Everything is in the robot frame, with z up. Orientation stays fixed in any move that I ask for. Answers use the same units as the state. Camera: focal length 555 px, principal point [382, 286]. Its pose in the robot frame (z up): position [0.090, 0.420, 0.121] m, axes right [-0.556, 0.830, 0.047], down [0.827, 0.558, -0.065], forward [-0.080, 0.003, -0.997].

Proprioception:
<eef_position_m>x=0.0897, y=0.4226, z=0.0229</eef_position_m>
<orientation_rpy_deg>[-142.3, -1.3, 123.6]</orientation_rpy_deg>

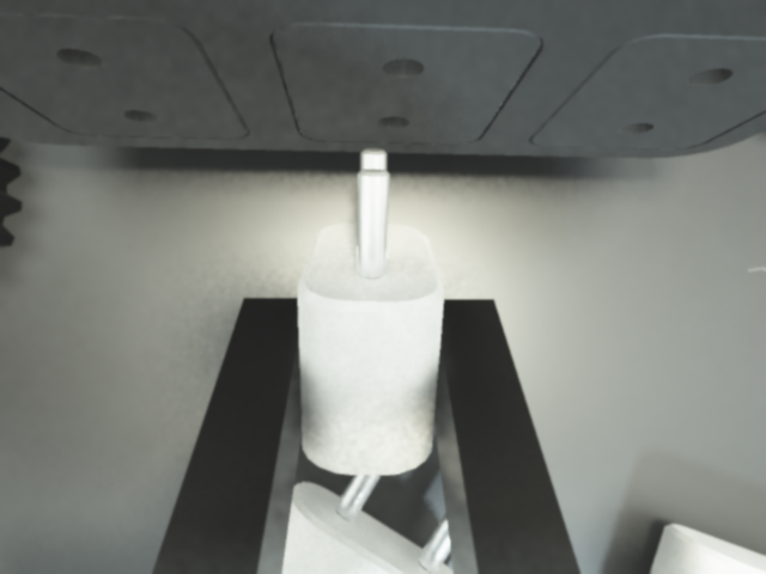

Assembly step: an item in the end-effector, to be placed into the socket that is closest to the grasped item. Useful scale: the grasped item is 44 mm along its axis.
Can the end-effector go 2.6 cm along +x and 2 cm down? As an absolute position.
x=0.1157, y=0.4226, z=0.0029
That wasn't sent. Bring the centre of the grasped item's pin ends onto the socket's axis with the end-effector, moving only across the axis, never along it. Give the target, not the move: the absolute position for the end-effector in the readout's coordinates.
x=0.0880, y=0.4252, z=0.0292
